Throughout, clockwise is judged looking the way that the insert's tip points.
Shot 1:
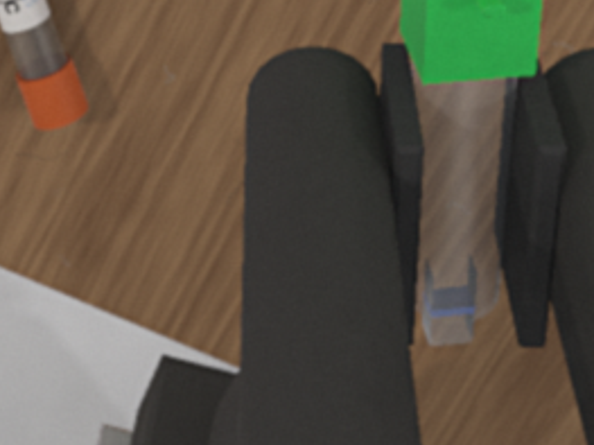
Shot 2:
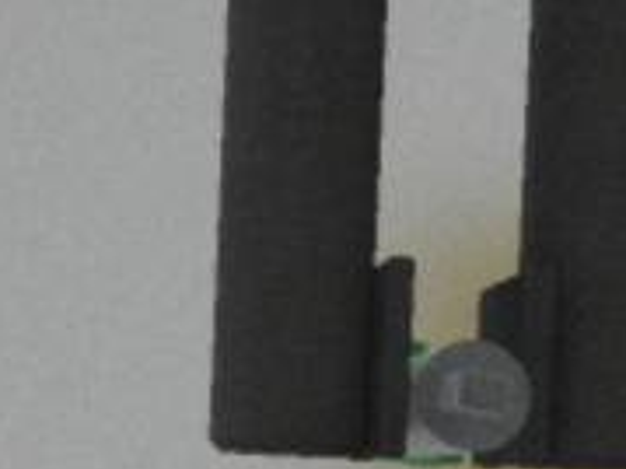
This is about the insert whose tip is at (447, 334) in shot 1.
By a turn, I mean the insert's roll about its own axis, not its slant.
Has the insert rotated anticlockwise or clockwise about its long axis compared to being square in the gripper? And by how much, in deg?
anticlockwise, 9°
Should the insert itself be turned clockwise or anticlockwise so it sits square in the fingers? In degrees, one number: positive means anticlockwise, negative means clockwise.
-9
